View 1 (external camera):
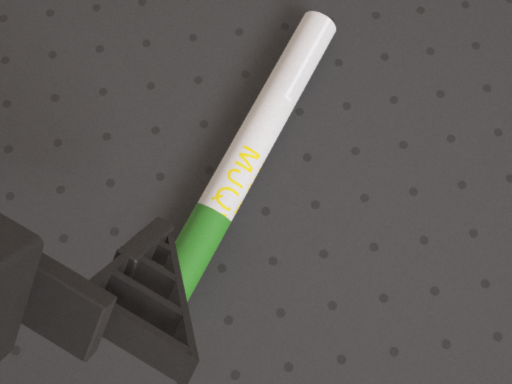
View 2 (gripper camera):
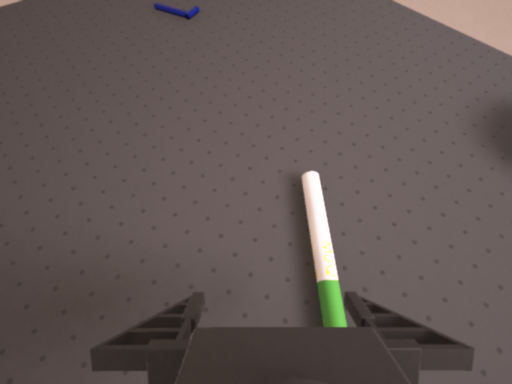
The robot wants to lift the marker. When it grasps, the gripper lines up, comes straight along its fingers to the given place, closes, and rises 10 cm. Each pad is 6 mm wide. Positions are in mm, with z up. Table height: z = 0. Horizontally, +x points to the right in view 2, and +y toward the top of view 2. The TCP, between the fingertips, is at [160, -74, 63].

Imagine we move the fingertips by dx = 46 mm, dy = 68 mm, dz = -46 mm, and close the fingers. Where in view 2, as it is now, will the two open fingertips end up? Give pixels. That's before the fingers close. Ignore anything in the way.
[275, 223] and [369, 223]

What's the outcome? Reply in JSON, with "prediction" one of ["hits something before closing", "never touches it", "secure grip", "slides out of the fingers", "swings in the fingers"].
{"prediction": "slides out of the fingers"}
